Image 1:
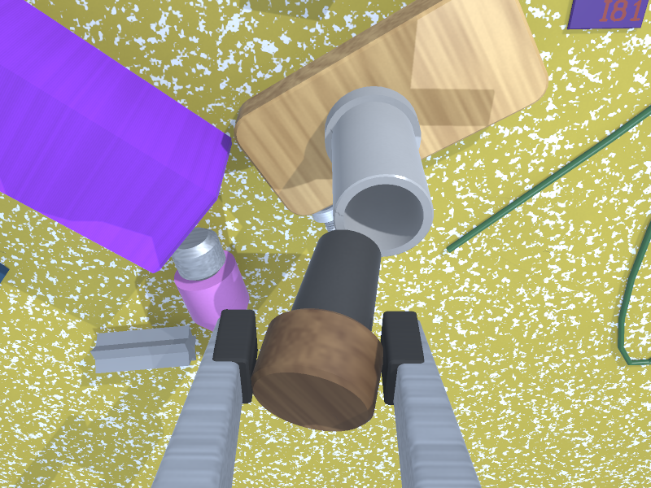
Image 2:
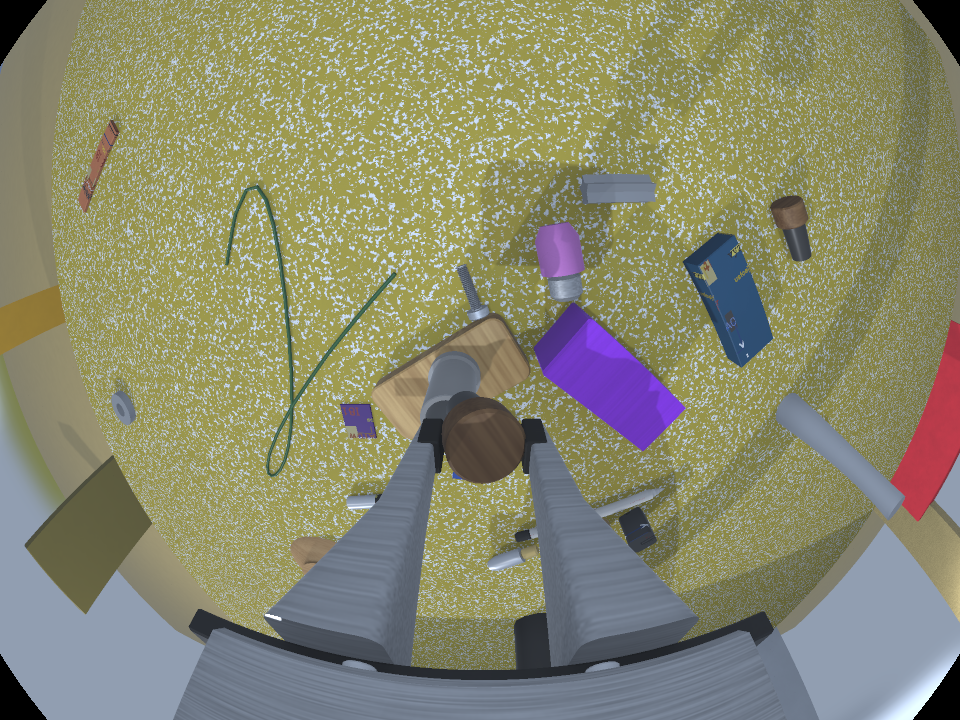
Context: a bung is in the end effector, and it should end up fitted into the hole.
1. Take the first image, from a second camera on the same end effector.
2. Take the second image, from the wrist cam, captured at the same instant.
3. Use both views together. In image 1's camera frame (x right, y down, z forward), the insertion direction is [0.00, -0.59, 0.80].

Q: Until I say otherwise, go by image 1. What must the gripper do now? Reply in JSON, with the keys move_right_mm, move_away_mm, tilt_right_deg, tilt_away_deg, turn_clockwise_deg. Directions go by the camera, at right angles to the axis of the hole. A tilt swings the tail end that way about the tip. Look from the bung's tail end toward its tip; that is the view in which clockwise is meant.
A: {"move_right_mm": 8.8, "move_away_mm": -6.2, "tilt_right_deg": 14, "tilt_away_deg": -11, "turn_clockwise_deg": 0}
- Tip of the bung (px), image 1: (348, 252)
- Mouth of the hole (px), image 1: (383, 218)
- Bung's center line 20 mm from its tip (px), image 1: (330, 321)
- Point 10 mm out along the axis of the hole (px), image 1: (386, 244)
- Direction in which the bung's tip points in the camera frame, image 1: [0.22, -0.73, 0.65]
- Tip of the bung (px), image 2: (465, 409)
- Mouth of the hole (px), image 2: (447, 419)
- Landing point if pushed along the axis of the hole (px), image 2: (465, 404)
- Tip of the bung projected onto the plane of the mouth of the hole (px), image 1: (348, 242)
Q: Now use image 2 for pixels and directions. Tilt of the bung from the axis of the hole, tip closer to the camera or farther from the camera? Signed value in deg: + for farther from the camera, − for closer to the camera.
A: 14
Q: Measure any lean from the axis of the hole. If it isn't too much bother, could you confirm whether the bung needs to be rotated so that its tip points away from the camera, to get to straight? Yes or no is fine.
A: No
